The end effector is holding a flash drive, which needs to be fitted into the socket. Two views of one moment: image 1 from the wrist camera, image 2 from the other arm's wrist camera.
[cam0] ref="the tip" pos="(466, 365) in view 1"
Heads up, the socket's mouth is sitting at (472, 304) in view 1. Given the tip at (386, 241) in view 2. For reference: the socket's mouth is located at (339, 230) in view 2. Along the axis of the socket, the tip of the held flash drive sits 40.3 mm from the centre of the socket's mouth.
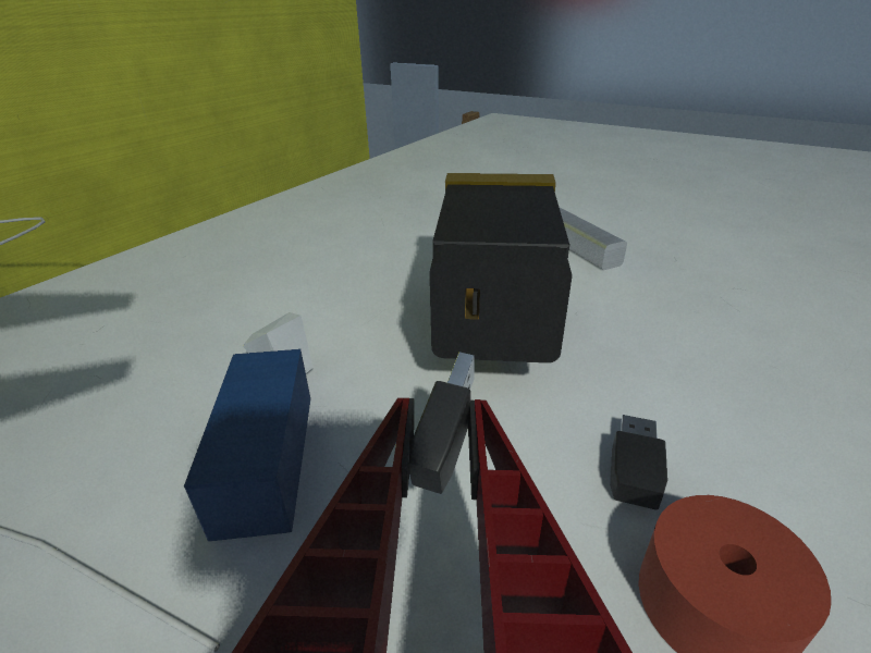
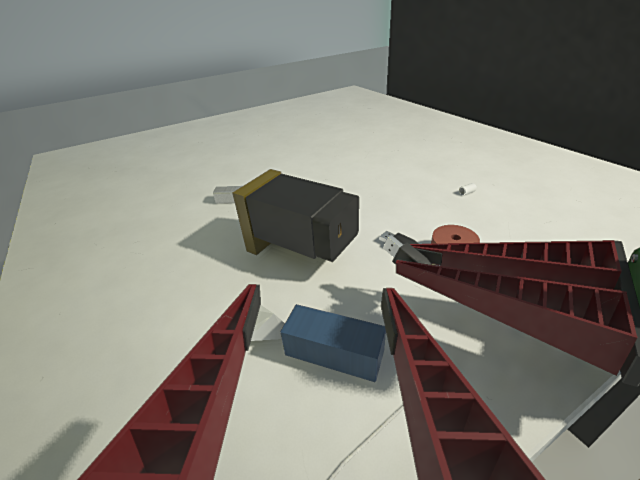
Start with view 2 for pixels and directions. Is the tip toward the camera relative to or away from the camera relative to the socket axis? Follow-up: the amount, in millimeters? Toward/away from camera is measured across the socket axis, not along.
Toward, 2.0 mm
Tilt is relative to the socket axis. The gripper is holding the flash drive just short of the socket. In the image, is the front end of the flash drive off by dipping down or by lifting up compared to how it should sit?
up
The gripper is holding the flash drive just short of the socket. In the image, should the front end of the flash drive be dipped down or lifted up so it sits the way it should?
down
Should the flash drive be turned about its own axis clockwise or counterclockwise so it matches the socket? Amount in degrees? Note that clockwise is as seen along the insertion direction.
Counterclockwise, 2 degrees
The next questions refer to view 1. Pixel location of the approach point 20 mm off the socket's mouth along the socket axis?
(469, 335)
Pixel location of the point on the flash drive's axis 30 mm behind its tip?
(432, 457)
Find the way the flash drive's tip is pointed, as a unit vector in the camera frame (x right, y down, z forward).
[0.32, -0.75, 0.58]
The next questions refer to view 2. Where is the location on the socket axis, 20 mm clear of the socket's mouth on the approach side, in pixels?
(362, 237)
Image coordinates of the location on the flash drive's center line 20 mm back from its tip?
(407, 259)
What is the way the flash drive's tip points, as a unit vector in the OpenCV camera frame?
[-0.67, -0.63, 0.40]
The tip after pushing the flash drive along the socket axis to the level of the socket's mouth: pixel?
(339, 226)
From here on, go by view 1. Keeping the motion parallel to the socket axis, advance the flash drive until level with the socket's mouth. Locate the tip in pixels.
(472, 296)
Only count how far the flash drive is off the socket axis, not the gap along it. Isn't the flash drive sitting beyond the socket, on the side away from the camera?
No
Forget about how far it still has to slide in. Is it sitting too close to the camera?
Yes
